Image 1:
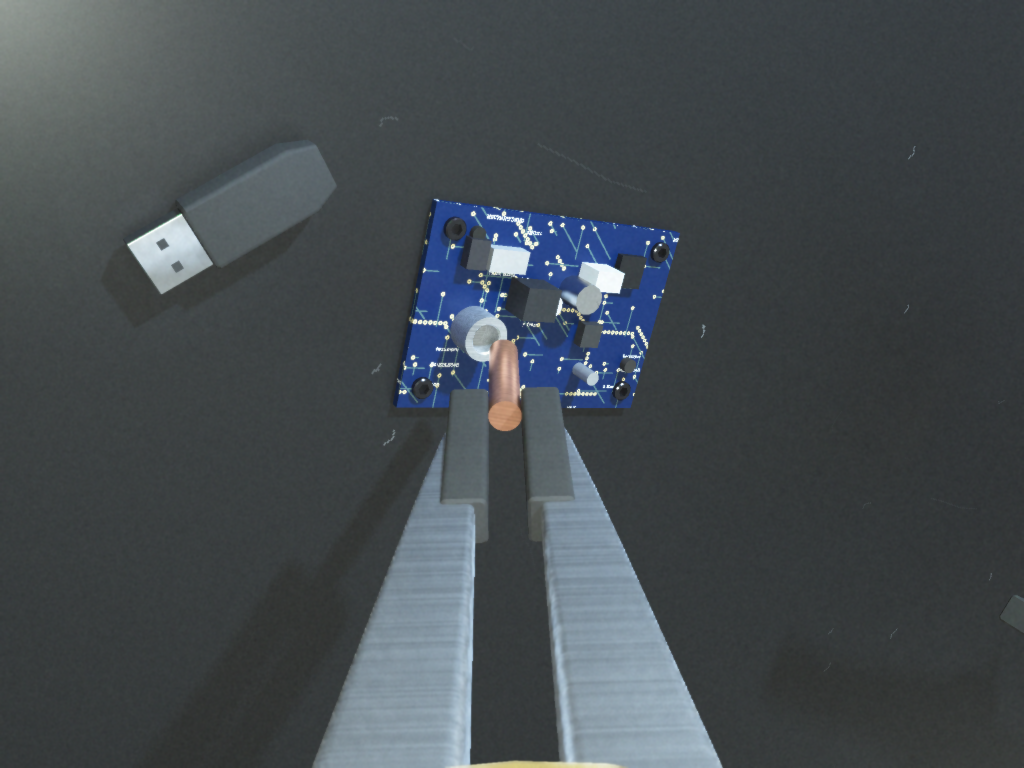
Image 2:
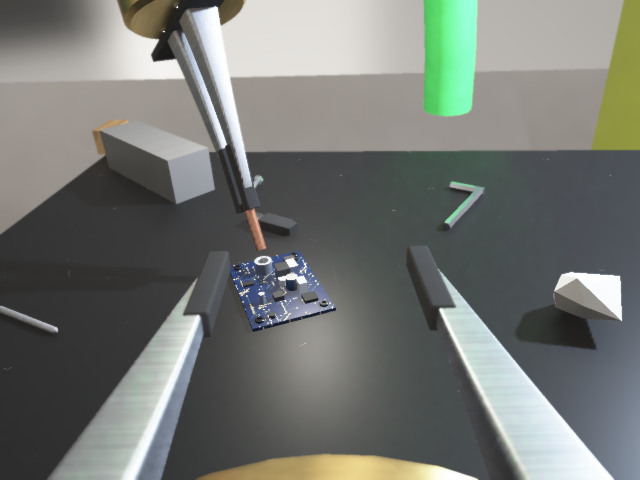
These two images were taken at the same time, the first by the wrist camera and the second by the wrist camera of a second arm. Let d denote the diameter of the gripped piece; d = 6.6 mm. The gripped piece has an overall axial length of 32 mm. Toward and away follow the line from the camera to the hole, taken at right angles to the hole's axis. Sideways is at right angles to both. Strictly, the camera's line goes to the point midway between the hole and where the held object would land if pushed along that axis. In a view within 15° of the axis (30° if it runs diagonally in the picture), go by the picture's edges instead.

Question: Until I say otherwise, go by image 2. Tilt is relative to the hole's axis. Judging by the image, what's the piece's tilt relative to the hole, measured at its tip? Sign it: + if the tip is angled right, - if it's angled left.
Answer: 10°

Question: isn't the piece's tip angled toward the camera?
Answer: yes

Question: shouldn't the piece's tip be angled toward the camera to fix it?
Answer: no

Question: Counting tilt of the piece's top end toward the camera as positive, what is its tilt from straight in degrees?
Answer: -26°
